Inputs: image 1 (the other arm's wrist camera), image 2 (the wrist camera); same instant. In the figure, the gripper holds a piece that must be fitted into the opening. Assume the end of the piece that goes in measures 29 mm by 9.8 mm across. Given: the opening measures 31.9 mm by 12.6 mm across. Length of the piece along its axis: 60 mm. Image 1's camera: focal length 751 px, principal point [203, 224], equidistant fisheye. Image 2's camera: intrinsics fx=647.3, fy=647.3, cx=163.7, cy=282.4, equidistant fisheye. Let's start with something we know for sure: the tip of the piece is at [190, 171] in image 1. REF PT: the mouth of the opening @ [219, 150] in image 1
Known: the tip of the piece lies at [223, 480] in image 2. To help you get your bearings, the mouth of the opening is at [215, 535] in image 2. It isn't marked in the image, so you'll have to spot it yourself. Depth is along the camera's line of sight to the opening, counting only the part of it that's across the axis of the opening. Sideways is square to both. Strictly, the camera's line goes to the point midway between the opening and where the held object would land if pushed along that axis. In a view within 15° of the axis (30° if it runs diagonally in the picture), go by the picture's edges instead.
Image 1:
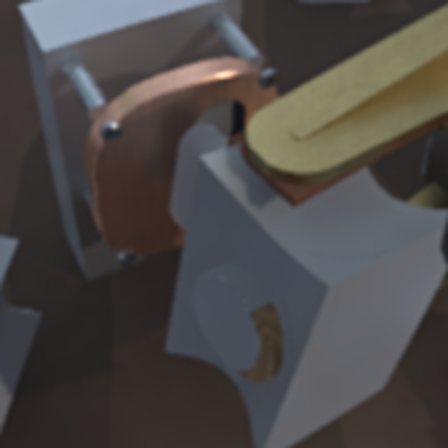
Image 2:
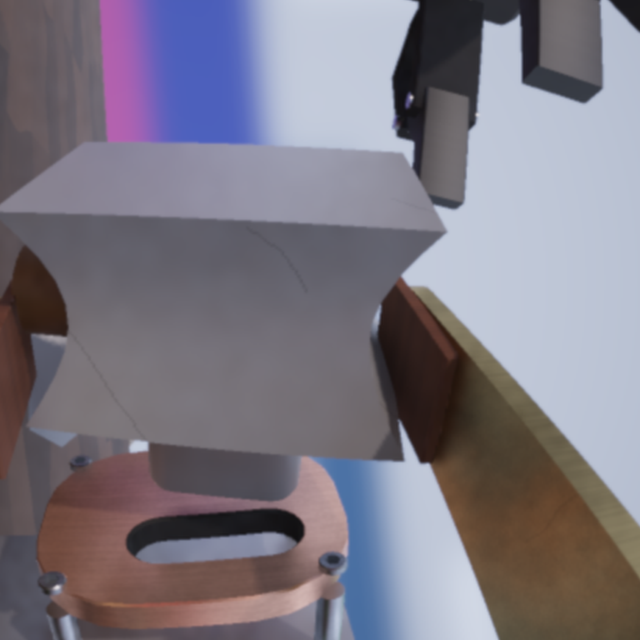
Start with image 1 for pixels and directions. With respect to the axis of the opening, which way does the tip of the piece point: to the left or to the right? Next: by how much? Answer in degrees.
9° left
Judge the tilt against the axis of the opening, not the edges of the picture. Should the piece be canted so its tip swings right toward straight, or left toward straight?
Right
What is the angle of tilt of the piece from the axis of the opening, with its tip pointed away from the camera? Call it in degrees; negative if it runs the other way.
0
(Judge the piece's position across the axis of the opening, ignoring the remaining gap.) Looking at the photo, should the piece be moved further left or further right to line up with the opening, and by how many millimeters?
Further right, 9 mm
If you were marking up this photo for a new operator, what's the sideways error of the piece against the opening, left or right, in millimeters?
Left, 9 mm
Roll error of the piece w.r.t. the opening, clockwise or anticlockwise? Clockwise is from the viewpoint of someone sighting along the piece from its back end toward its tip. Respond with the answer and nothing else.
clockwise
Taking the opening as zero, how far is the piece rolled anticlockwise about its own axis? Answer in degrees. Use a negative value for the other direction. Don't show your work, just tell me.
-12
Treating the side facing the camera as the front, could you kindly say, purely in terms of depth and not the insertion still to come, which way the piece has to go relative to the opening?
Toward the back
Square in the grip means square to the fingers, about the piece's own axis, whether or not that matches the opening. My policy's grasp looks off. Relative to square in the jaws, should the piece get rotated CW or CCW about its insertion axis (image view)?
CCW
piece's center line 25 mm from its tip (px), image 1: [255, 237]
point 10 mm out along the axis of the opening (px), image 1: [238, 177]
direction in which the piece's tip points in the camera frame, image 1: [-0.57, -0.62, 0.54]
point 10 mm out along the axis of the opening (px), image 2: [212, 491]
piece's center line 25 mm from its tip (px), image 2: [226, 373]
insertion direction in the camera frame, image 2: [0.09, 0.95, 0.28]
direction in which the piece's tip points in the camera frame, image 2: [0.03, 0.90, 0.43]
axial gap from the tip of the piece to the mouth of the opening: 5 mm
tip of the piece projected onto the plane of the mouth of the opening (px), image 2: [224, 501]
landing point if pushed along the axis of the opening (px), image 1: [181, 156]
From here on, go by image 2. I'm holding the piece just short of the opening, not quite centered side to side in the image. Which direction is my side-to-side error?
Rightward.
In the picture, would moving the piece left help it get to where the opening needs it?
Yes
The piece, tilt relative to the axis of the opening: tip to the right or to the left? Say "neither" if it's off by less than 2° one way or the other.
left
